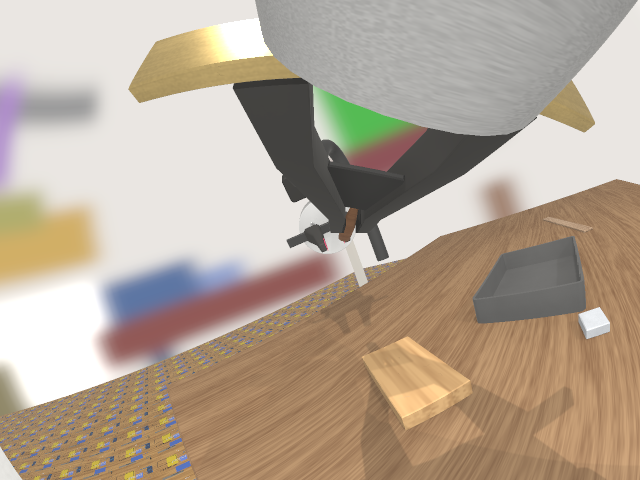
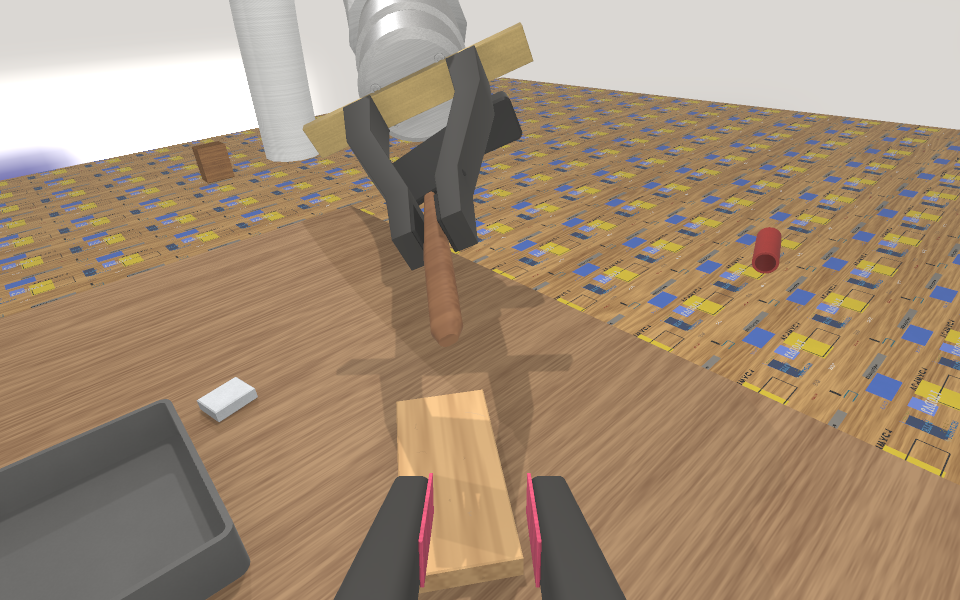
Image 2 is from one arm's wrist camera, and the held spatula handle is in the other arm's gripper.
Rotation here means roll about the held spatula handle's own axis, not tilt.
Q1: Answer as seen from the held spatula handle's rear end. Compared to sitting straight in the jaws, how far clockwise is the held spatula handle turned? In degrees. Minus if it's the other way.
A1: 10
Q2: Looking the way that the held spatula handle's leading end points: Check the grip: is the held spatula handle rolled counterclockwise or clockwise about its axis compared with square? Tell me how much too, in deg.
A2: clockwise, 10°
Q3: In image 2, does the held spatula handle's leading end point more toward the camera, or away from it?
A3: toward
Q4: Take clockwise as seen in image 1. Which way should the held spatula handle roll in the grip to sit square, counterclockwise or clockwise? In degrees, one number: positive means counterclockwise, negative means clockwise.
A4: 10
